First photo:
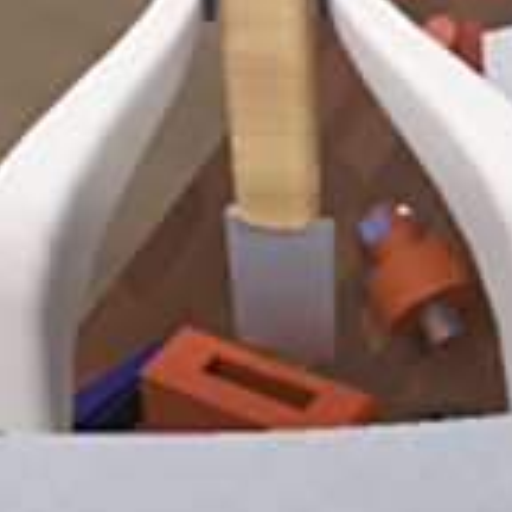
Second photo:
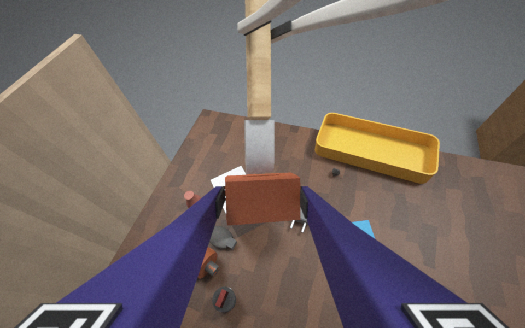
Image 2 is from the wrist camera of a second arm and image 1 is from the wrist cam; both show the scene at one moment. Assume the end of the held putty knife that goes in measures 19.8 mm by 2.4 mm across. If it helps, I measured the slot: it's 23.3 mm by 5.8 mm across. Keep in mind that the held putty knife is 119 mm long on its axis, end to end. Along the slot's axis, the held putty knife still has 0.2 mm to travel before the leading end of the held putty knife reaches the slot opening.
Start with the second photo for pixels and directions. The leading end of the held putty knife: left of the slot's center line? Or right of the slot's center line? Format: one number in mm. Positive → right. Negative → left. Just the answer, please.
-1

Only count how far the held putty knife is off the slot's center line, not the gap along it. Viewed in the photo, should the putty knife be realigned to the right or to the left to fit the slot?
Right

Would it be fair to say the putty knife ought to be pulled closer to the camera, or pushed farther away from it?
pulled

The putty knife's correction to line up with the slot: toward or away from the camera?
Toward

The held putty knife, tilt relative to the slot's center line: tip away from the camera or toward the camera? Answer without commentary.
Away

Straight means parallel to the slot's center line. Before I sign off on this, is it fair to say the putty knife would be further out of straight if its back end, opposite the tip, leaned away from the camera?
No

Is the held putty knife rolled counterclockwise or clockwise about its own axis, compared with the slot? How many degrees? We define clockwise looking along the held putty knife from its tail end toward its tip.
Counterclockwise, 14°

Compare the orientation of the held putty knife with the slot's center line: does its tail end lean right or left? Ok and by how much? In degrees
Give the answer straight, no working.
Right, 1°

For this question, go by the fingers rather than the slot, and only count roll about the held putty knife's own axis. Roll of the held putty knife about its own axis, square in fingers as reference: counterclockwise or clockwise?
Clockwise

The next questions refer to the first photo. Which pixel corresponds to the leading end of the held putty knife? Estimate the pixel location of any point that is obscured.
(287, 350)

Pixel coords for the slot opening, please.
(259, 380)

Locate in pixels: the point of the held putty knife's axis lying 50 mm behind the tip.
(275, 144)

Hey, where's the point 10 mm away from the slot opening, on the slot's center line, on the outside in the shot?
(257, 342)

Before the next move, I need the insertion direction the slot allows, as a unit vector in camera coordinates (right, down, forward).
[0.06, 0.91, 0.40]

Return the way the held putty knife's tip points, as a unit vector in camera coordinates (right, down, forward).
[0.08, 0.90, 0.43]

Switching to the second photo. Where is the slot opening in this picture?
(261, 175)

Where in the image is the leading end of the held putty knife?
(260, 172)

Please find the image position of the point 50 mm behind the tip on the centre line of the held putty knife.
(259, 94)

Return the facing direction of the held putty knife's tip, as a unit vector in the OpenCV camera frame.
[0.01, 0.99, 0.14]

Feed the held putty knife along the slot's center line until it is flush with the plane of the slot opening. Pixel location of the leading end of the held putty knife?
(260, 173)

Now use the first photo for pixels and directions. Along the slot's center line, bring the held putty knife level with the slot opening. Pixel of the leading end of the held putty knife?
(287, 351)
